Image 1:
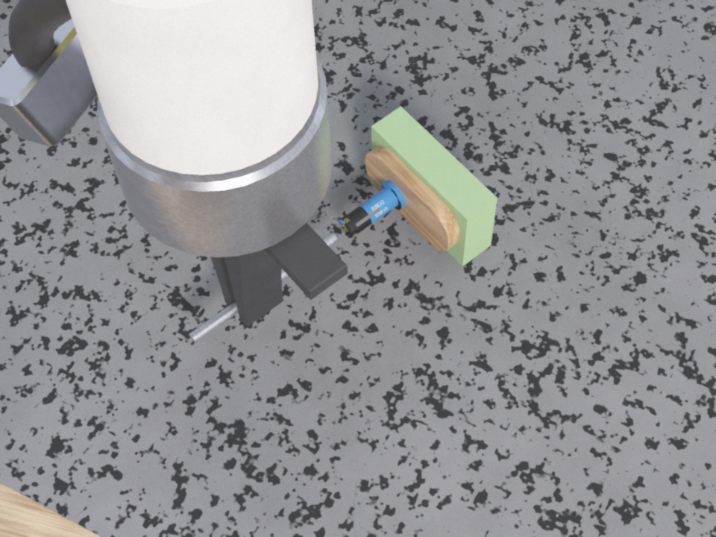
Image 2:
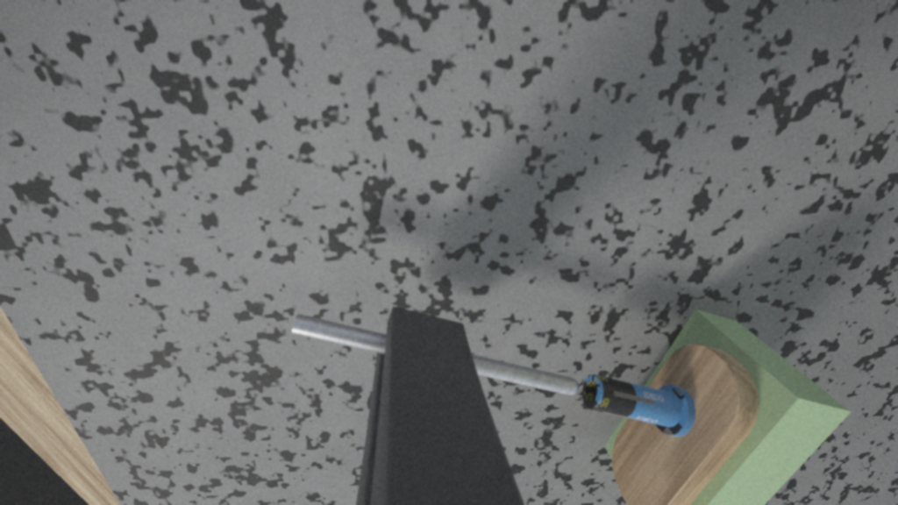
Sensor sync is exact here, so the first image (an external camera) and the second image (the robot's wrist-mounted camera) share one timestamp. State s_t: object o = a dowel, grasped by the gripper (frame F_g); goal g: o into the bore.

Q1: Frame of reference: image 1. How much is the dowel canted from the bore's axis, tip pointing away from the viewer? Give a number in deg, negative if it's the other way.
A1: 0
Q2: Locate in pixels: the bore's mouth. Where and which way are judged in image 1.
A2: (344, 229)
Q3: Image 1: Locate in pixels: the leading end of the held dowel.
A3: (337, 235)
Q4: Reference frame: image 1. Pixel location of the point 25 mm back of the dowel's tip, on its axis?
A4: (287, 270)
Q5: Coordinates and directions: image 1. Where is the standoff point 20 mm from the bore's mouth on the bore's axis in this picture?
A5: (305, 257)
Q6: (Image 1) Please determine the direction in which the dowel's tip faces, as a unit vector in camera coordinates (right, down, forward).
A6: [0.77, -0.56, 0.29]
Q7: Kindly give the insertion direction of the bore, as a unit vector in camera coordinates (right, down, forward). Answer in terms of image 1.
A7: [0.77, -0.56, 0.29]
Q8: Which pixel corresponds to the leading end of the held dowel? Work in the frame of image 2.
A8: (577, 387)
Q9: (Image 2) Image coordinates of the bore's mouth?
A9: (591, 391)
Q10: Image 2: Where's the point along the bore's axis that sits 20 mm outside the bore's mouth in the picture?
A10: (520, 375)
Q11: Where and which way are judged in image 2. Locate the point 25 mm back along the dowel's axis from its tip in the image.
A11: (486, 367)
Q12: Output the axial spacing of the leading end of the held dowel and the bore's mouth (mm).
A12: 4
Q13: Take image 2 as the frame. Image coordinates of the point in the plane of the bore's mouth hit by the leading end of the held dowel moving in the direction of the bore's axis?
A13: (590, 390)
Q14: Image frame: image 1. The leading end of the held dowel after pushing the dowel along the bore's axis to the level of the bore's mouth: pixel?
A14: (344, 229)
